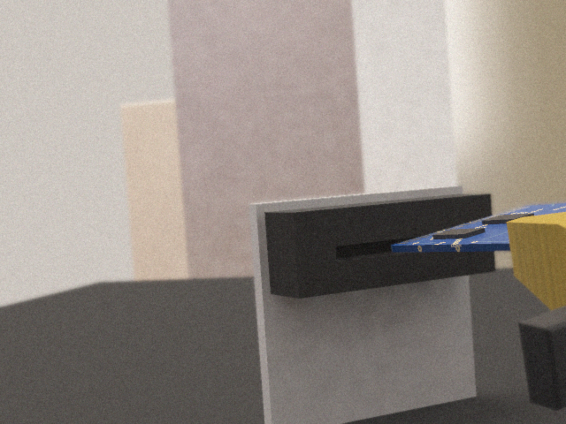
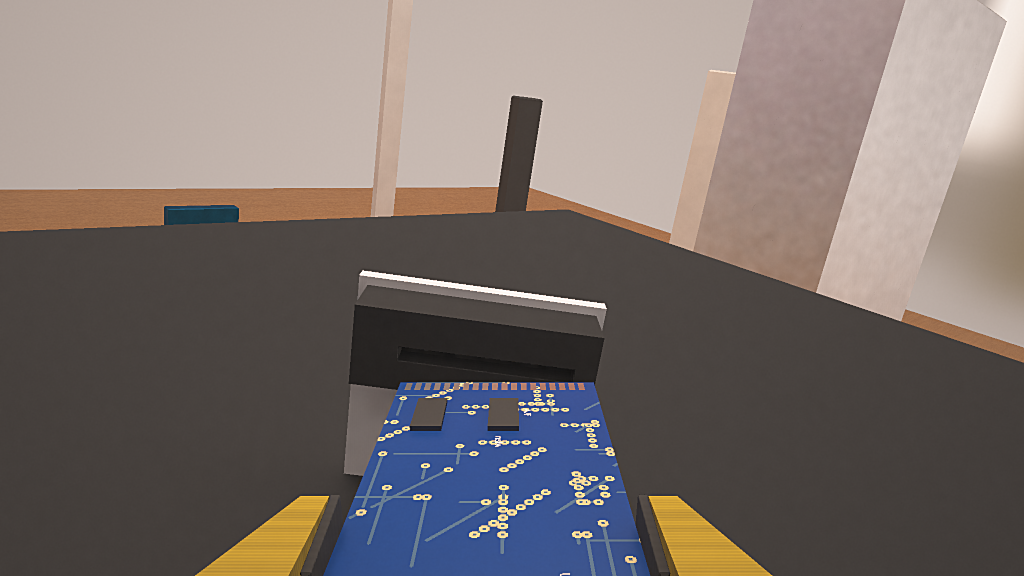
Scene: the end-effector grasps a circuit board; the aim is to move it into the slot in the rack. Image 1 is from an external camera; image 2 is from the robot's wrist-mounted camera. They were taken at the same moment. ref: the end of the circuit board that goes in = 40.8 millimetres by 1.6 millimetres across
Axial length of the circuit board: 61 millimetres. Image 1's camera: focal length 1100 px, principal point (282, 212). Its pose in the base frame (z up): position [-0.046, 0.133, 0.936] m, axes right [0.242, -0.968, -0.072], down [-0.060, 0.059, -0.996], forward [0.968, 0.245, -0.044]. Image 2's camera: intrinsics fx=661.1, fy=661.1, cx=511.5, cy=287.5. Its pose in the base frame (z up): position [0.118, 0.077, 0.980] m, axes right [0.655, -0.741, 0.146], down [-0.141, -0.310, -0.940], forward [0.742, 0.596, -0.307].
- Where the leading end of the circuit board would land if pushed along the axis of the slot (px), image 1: (415, 226)
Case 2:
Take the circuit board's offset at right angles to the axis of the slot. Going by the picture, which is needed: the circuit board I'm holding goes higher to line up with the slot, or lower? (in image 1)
lower
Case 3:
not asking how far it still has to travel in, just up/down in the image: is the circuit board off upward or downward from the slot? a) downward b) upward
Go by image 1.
b
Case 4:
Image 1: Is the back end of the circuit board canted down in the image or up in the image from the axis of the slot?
Up
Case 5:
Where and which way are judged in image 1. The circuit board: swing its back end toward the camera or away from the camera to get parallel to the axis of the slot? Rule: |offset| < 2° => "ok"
ok
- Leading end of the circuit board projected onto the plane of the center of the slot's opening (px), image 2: (498, 349)
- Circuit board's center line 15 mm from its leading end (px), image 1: (501, 226)
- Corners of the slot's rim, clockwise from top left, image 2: (398, 347), (574, 370), (572, 383), (397, 360)
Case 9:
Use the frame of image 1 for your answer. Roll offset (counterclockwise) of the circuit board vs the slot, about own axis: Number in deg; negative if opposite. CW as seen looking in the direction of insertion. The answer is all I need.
+8.4
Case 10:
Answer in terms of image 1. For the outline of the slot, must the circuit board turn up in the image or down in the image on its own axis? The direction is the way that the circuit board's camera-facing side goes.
Up
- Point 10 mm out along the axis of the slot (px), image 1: (432, 246)
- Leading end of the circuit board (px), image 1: (461, 228)
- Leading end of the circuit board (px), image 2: (497, 385)
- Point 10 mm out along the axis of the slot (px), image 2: (485, 384)
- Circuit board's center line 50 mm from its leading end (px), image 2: (489, 532)
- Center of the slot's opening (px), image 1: (409, 245)
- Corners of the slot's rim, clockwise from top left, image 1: (336, 246), (476, 230), (477, 243), (337, 261)
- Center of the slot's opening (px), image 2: (486, 365)
